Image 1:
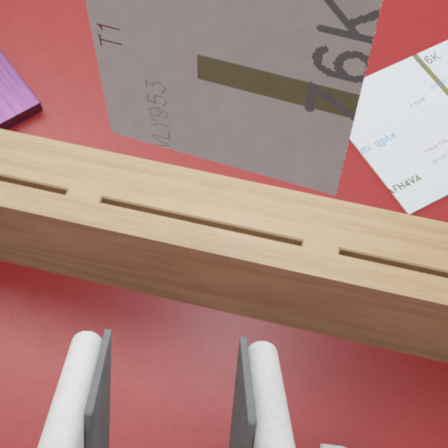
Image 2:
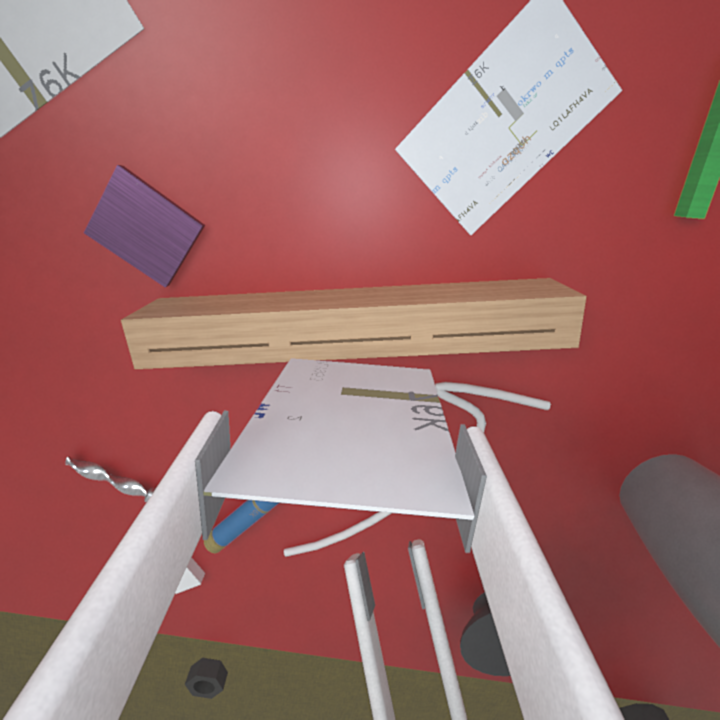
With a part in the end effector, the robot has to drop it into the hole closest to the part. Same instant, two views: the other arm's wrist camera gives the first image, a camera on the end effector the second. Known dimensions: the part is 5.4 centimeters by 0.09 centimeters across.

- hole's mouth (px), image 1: (200,220)
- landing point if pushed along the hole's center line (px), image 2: (360,339)
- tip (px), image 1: (220,162)
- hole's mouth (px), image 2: (350,341)
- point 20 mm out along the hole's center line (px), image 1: (201,180)
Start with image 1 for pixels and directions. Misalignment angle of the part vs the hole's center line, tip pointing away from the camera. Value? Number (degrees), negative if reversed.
-5
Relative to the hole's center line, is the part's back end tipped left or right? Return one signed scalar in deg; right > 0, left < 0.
-2
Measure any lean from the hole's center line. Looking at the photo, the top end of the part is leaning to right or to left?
left
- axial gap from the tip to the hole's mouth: 29 mm
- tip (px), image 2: (360,364)
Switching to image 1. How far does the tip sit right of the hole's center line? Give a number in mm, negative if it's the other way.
4
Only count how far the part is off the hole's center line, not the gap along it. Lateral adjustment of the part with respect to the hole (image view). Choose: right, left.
Left
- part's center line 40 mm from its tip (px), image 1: (220,23)
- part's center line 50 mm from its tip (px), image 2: (350,423)
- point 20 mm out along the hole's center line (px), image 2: (349,357)
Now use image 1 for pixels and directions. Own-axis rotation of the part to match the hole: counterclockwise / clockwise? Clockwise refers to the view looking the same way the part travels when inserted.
counterclockwise
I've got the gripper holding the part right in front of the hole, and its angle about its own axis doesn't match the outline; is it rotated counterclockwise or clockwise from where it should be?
It's rotated 7° clockwise from where it should be.
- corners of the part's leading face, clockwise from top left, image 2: (294,358), (426,369), (426,371), (294,360)
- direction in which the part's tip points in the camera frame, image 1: [0.02, 0.53, 0.85]
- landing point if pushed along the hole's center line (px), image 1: (216,223)
